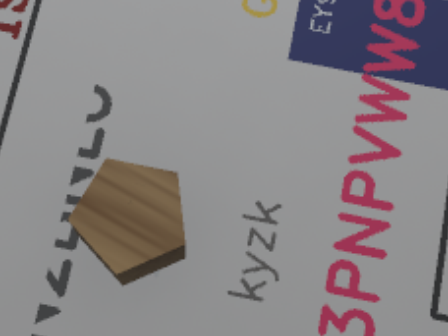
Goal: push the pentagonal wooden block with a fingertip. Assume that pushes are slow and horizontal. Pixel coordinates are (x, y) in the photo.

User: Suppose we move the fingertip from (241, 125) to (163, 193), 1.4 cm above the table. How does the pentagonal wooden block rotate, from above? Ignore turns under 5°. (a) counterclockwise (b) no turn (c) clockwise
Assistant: b
